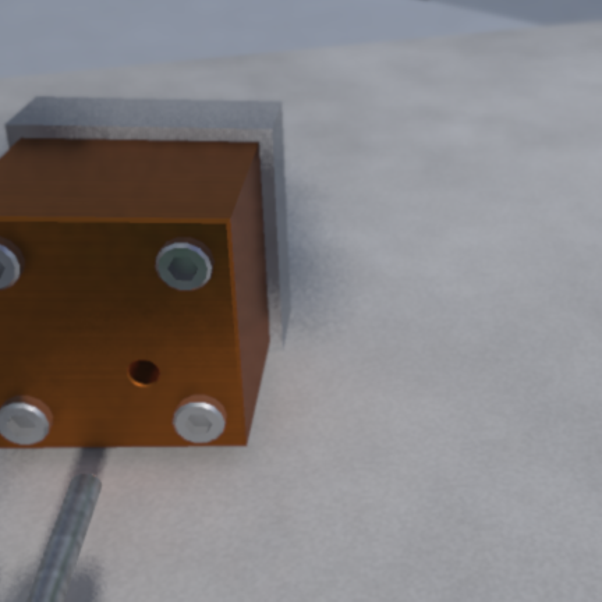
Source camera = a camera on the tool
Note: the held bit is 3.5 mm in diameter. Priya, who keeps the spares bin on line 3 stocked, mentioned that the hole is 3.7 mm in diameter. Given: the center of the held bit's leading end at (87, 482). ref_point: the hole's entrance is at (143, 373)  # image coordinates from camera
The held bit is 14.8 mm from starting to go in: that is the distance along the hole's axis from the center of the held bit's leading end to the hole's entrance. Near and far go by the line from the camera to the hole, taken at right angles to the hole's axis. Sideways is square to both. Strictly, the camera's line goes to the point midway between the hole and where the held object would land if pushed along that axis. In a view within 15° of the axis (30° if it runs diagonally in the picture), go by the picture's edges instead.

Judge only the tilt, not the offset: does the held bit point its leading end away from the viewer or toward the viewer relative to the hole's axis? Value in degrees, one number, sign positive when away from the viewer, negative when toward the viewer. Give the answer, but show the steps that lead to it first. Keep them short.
If it were straight, the held bit would be seen about 43° from end-on
It's seen about 49° from end-on
Its back end leans 49 - 43 = 6° away from the viewer, so its leading end points toward the viewer
So: -6

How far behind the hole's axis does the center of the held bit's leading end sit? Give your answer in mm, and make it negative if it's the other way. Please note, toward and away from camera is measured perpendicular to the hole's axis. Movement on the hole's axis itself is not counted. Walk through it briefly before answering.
Leading end at (87, 482), hole at (143, 373)
Gap along the axis ≈ 14.8 mm
Pushed straight in, it lands at (121, 403)
Its miss has a component of 36.0 px away from the viewer
Scale that way ≈ 6.44 px/mm
Offset = 36.0 / 6.44 = 5.6 mm
So: +5.6

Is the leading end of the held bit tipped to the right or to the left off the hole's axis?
left

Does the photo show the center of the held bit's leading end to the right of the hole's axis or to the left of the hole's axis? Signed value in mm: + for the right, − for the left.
-1.1

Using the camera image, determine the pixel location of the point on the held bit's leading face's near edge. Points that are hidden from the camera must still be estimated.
(91, 472)

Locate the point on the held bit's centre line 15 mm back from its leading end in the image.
(46, 596)

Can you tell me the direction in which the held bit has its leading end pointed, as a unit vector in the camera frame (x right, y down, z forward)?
[-0.07, -0.53, 0.84]

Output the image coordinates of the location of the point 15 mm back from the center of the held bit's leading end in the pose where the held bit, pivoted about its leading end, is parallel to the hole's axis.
(42, 584)

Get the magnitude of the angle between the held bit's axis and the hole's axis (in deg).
7 degrees
